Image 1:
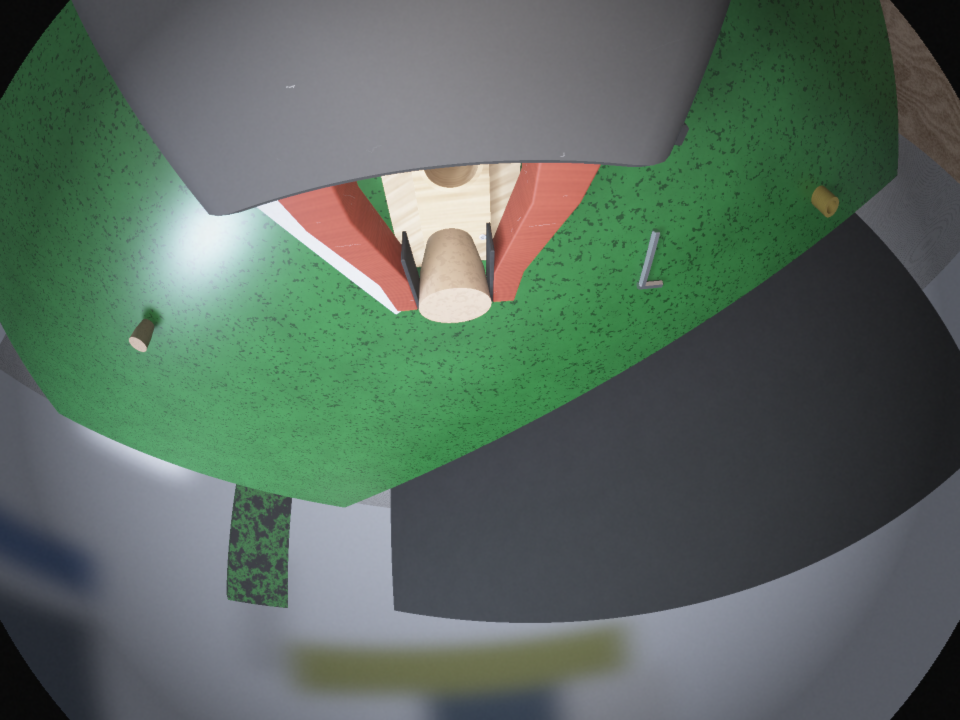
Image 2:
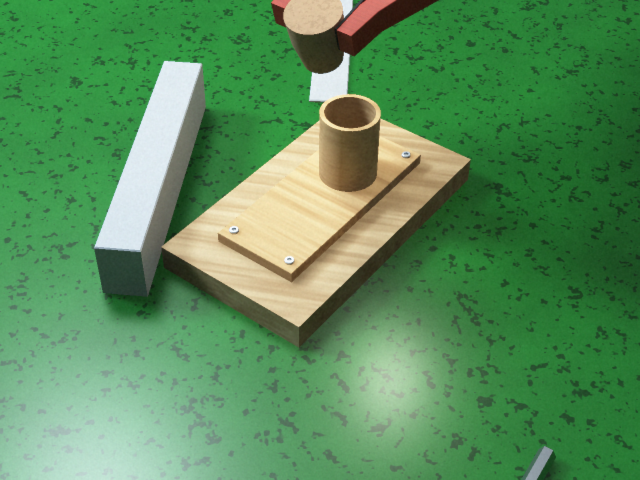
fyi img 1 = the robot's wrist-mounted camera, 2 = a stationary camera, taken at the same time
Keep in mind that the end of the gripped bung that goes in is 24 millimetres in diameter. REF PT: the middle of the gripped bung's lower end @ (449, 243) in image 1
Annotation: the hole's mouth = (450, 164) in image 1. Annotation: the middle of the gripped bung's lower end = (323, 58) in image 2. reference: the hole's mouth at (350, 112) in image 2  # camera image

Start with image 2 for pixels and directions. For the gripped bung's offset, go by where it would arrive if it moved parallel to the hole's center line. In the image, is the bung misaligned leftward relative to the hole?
Yes
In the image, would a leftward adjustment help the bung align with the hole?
No
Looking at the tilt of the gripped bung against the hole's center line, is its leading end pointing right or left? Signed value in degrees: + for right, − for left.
9
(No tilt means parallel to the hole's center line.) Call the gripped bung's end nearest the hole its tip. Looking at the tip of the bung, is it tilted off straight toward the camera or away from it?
Away
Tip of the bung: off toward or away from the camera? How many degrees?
Away, 14°
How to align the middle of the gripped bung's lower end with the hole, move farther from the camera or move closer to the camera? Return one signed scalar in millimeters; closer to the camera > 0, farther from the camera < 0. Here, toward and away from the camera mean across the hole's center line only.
-13.1
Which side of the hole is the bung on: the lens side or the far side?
the lens side
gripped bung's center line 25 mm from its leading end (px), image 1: (454, 297)
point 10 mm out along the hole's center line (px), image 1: (451, 172)
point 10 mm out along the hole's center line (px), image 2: (350, 95)
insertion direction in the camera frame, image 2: [-0.01, 0.72, 0.69]
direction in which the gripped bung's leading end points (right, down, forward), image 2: [0.15, 0.53, 0.83]
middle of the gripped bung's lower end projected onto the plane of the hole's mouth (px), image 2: (322, 128)
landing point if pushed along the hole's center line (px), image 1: (447, 198)
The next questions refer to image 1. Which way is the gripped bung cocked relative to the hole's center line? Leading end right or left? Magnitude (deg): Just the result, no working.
left, 1°
